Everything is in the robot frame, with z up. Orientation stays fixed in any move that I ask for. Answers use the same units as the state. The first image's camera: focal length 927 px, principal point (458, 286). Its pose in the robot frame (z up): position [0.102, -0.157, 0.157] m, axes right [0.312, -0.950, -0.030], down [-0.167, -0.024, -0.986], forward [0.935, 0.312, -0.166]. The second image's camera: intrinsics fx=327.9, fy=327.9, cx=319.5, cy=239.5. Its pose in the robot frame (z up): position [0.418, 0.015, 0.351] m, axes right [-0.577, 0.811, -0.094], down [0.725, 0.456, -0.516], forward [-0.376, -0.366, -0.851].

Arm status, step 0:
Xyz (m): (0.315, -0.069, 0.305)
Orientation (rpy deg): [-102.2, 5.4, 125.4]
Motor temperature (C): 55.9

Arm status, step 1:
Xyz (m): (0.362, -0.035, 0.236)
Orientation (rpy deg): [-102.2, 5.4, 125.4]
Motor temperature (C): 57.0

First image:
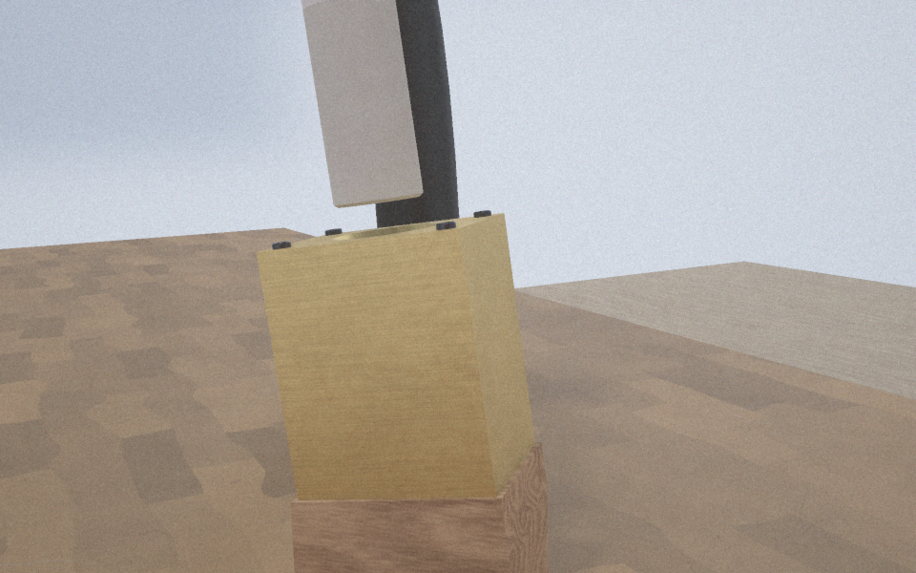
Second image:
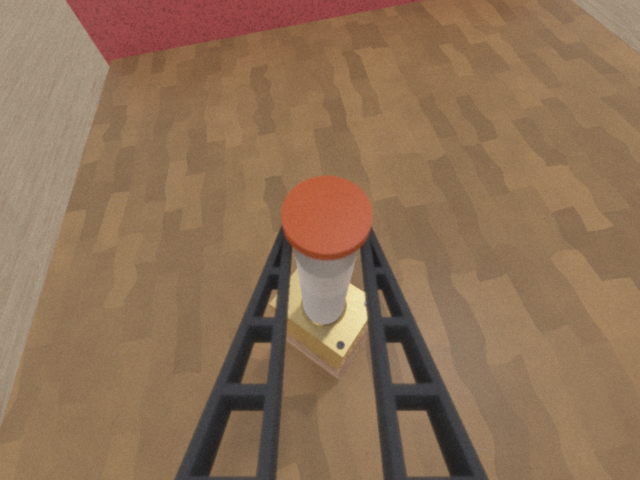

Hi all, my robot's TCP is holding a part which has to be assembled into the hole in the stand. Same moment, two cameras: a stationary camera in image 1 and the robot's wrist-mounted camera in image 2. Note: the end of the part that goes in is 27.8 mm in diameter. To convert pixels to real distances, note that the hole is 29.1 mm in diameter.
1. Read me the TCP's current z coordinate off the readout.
0.236 m
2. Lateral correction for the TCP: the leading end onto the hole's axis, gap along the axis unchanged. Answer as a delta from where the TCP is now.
(-0.002, -0.001, 0.000)
